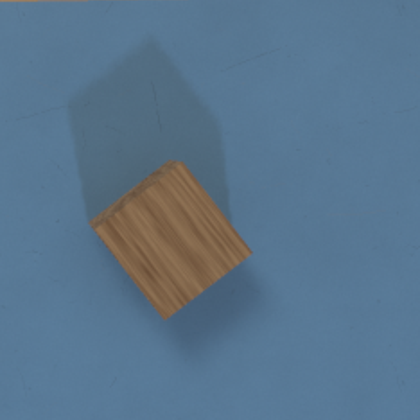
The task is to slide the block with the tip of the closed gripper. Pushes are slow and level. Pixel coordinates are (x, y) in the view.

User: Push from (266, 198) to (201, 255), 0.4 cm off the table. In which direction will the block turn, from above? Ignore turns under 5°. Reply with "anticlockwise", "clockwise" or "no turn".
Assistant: clockwise
